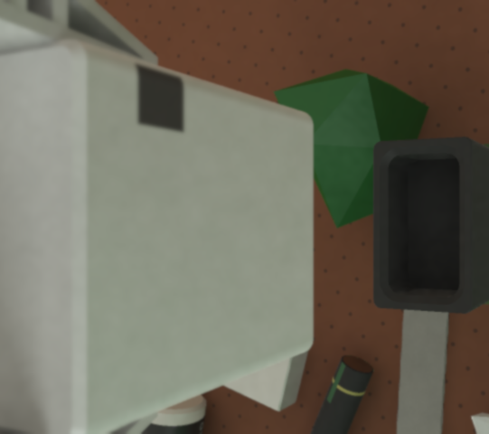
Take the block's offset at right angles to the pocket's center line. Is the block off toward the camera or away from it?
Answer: toward
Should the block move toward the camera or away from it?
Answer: away
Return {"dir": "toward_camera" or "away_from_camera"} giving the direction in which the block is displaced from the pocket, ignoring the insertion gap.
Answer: {"dir": "toward_camera"}
